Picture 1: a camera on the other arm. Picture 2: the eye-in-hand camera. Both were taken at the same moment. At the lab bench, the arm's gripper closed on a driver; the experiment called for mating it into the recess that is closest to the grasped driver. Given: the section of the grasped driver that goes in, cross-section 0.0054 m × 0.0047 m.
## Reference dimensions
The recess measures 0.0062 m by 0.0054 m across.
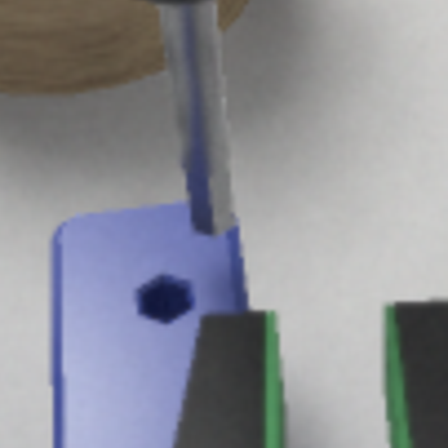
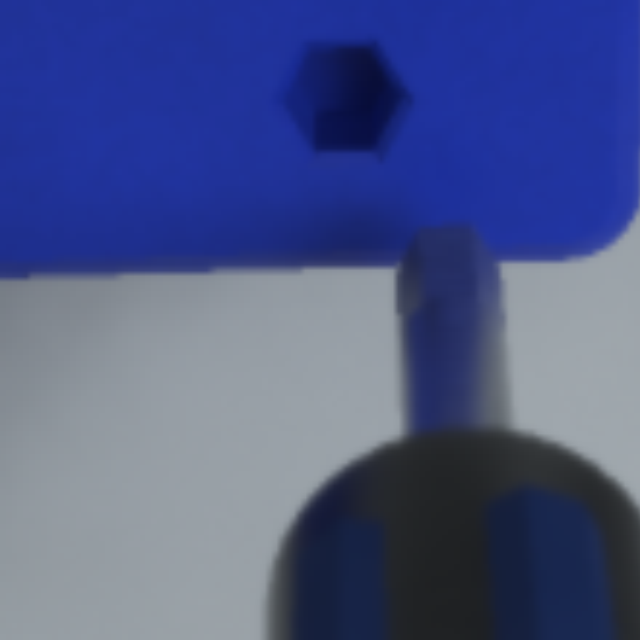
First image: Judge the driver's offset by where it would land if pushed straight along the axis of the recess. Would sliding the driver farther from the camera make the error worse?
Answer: Yes
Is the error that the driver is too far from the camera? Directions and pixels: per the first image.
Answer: Yes
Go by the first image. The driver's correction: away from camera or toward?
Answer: Toward the camera.
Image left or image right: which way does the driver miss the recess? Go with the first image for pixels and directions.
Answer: Image right
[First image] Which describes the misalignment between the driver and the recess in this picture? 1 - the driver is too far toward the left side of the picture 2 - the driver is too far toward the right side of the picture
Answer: 2
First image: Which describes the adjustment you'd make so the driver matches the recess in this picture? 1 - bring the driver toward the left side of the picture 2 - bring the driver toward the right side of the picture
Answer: 1
